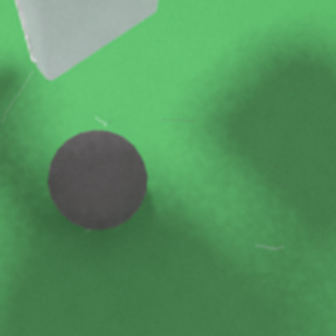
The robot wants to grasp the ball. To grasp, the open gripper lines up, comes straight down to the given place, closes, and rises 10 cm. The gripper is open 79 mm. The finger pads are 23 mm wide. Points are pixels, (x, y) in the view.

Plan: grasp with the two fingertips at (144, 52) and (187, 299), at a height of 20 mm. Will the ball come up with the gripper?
No.
